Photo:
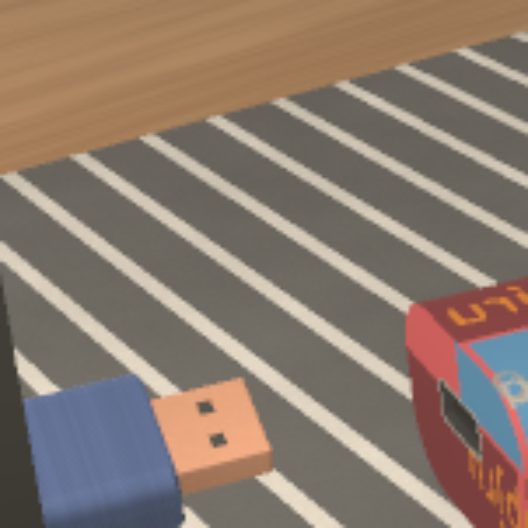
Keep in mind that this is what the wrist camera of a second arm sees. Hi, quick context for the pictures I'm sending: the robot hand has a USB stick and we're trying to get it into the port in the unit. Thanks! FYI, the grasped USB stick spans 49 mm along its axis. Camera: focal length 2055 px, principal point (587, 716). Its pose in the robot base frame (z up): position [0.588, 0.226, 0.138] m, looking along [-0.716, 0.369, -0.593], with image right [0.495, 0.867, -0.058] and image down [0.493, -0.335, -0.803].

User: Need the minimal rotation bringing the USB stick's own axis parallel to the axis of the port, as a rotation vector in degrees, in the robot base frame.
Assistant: [-1, 0, 2]
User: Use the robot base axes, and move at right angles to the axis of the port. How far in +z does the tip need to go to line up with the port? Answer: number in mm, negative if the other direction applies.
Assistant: -2.3
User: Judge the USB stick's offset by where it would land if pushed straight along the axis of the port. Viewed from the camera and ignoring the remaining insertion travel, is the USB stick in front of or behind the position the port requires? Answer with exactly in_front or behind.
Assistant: behind
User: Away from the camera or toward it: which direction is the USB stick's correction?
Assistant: Toward the camera.
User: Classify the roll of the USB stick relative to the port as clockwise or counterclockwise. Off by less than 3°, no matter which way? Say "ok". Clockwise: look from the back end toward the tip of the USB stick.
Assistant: Clockwise
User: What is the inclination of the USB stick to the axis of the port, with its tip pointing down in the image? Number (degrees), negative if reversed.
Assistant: 0.0
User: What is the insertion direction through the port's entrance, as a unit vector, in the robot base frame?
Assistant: [0.10, 1.00, 0.00]
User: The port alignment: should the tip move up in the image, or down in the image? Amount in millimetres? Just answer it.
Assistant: Down, 5.5 mm
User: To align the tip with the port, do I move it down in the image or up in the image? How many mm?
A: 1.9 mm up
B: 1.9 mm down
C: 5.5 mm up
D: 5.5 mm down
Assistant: D
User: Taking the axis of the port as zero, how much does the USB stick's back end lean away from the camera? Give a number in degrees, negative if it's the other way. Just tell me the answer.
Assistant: 2.3
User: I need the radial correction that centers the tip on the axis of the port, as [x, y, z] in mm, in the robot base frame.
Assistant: [7.1, -0.7, -2.3]
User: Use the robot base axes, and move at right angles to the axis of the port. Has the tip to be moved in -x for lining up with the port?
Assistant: No
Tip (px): (258, 424)
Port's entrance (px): (460, 418)
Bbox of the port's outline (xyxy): [440, 379, 481, 459]
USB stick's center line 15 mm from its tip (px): (138, 454)
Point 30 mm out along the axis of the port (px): (226, 479)
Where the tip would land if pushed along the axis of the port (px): (438, 378)
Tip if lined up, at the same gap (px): (278, 466)
